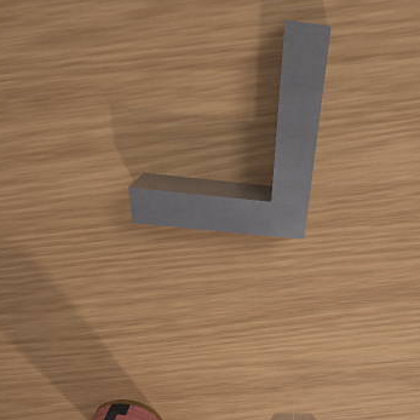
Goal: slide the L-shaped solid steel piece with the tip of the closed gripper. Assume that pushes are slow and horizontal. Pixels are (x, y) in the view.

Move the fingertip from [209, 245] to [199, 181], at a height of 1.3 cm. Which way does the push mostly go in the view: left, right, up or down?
up

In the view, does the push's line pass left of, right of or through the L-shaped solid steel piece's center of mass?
Left of it

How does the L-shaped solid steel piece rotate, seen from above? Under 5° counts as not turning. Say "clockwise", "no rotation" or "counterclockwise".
clockwise
